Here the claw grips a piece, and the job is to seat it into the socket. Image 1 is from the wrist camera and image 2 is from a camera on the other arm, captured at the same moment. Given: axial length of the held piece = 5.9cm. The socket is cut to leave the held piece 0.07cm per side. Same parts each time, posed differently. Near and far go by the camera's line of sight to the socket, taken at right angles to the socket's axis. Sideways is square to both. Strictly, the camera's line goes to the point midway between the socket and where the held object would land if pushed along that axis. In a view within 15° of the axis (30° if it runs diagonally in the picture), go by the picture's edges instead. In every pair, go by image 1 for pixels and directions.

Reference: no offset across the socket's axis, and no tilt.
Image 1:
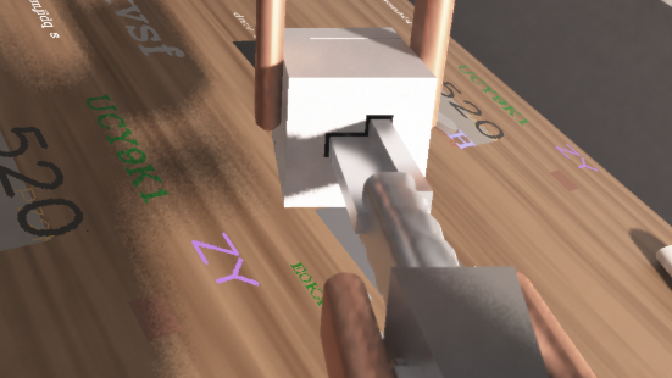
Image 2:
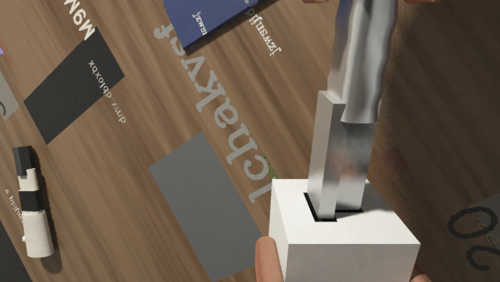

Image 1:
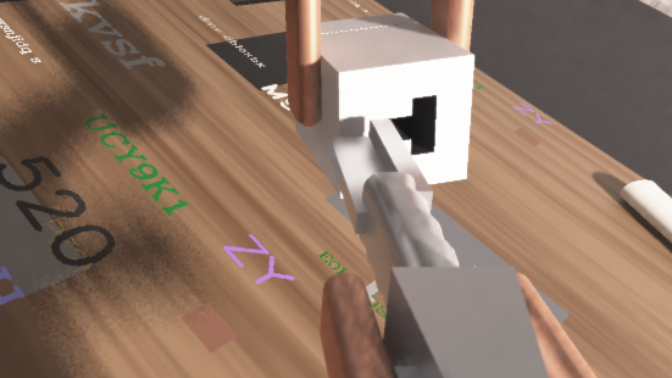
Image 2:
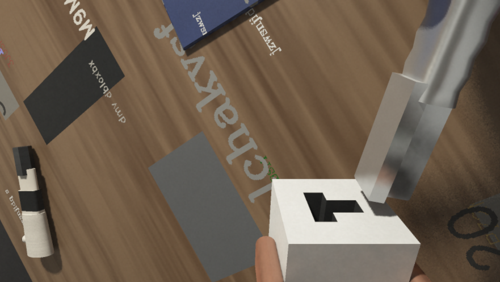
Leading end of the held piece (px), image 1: (357, 145)
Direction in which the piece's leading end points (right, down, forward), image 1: [-0.01, -0.36, 0.93]
